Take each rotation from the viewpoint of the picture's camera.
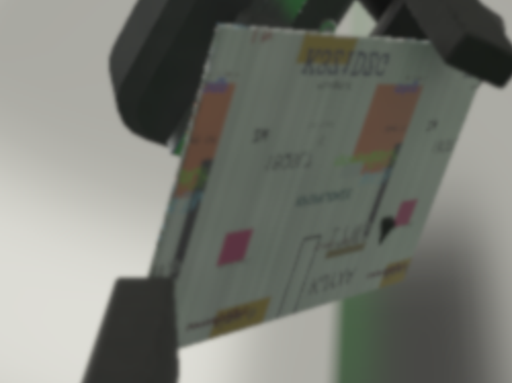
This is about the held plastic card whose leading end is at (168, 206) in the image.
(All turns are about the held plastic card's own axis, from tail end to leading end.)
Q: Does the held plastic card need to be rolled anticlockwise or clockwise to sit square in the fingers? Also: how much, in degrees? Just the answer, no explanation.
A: Clockwise, 18 degrees
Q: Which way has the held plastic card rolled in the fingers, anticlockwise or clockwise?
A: Anticlockwise
